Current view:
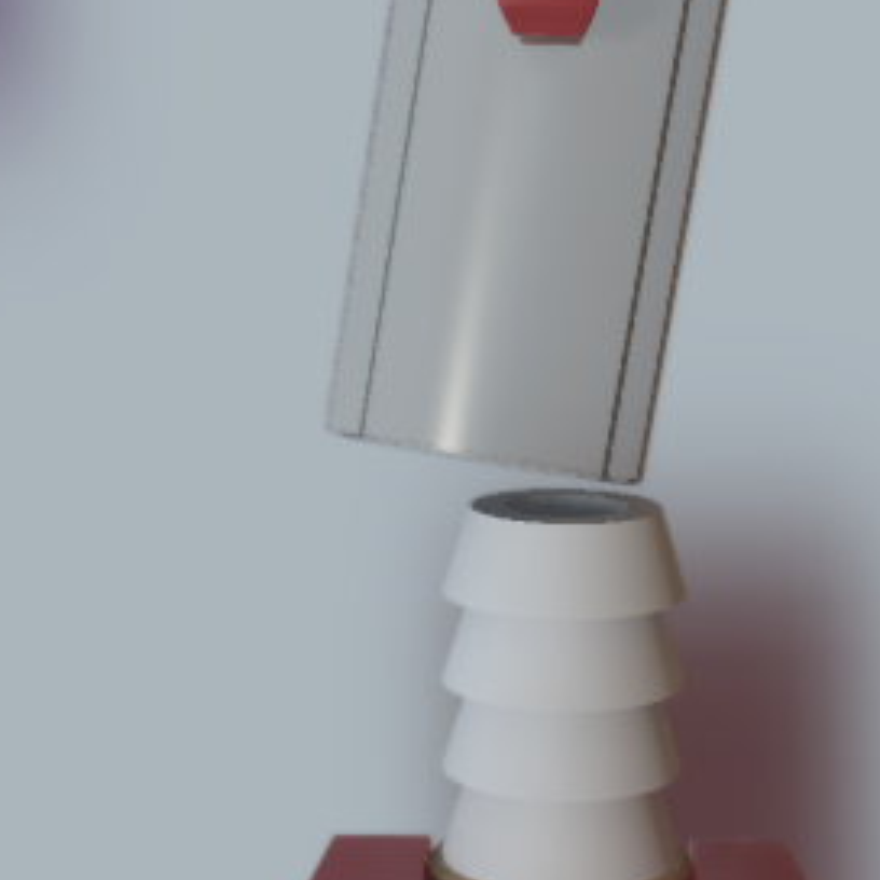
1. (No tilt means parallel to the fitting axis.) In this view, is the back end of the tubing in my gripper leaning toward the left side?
No
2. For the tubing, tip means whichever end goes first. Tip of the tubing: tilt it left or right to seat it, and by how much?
Right by 9°
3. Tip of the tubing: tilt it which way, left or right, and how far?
9° to the right
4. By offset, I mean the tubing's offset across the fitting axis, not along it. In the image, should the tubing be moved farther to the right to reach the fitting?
Yes
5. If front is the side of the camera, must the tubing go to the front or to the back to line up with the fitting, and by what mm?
To the front, 1.9 mm.
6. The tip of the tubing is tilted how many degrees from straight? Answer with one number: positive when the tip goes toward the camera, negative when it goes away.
+8°
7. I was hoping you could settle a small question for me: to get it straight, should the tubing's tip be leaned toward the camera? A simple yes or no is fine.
No
